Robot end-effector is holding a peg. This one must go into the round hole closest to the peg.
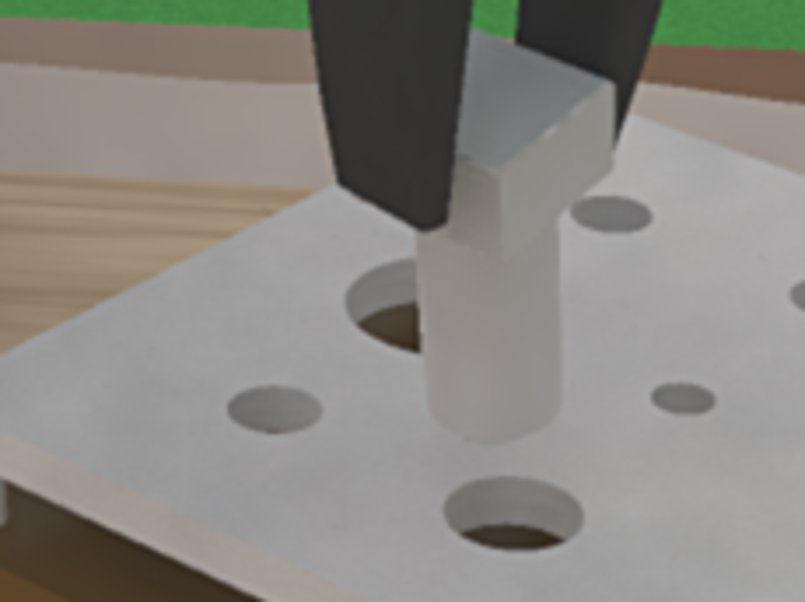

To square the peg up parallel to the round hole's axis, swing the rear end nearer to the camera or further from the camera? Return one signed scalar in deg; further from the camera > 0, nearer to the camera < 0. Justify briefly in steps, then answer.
If it were straight, the peg would be seen about 60° from end-on
It's seen about 51° from end-on
Its rear end leans 60 - 51 = 9° nearer to the camera, so its tip points further from the camera
=> 9

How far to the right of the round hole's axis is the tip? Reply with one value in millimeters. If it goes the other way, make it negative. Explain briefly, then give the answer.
Tip at (495,406), round hole at (514,513)
Gap along the axis ≈ 12.1 mm
Pushed straight in, it lands at (491,485)
Its miss has a component of 24.2 px to the left
Scale that way ≈ 7.58 px/mm
Offset = 24.2 / 7.58 = 3.2 mm
=> -3.2

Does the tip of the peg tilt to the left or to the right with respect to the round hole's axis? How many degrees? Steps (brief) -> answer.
Tip at (495,406)
30 mm back along its center line: (485,216)
If it were straight, that would be at (506,195)
The difference has a component of 19.8 px to the left
At about 8.08 px/mm, that's 19.8 / 8.08 = 2.5 mm
Its rear end leans asin(2.5 / 30) = 5° that way, so its tip points to the right
=> right, 5°

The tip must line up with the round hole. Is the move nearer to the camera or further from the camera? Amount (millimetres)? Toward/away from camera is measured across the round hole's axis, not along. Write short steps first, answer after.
Tip at (495,406), round hole at (514,513)
Gap along the axis ≈ 12.1 mm
Pushed straight in, it lands at (491,485)
Its miss has a component of 26.0 px further from the camera
Scale that way ≈ 3.97 px/mm
Offset = 26.0 / 3.97 = 6.5 mm
=> nearer, 6.5 mm

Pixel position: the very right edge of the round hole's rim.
(584,517)

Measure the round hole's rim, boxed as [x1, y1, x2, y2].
[443, 476, 584, 551]

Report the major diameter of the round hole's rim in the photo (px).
142 px

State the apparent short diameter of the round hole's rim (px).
75 px

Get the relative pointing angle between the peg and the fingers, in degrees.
10°

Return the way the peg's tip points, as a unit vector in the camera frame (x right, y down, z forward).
[0.00, 0.68, 0.73]
